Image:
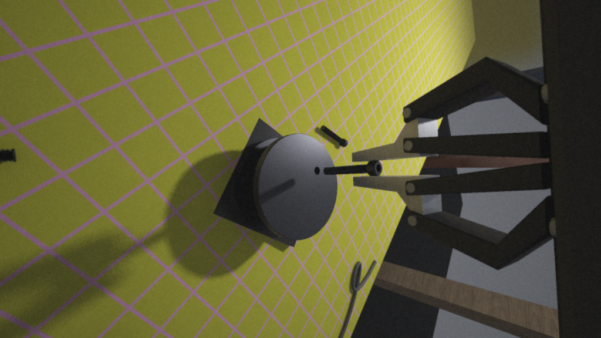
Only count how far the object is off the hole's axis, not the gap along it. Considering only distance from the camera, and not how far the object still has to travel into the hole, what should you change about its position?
Move it farther from the camera
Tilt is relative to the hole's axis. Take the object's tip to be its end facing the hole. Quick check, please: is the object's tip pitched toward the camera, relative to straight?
No
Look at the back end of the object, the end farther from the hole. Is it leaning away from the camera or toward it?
Toward it
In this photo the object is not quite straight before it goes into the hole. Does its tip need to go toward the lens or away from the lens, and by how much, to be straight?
Toward the lens, 2.4°
